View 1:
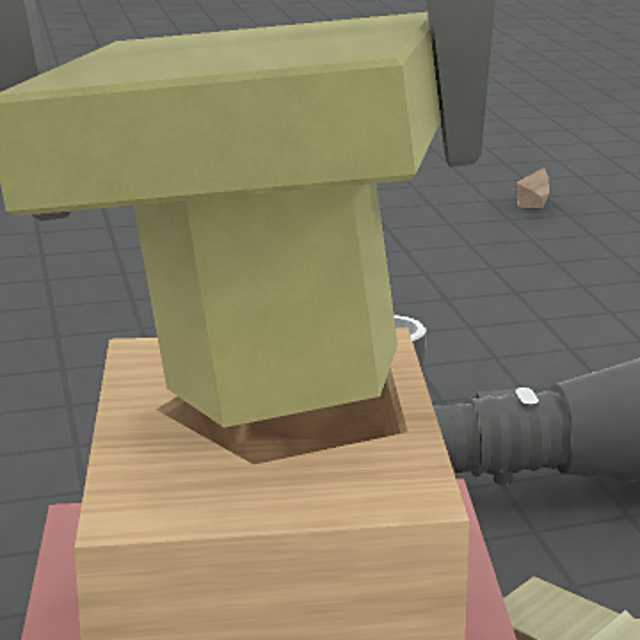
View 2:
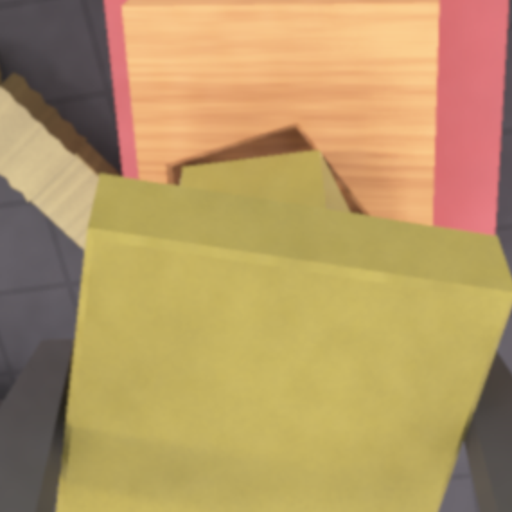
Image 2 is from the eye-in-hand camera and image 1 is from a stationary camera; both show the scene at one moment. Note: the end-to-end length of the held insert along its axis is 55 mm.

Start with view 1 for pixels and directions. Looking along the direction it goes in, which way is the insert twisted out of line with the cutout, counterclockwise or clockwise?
It's twisted 13° clockwise out of line.
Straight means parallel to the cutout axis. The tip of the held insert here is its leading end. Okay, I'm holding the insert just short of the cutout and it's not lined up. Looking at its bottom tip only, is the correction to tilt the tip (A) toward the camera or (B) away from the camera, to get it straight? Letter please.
B
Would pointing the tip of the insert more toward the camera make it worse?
Yes
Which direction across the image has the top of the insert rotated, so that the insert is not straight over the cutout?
Left
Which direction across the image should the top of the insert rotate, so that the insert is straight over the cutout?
Right
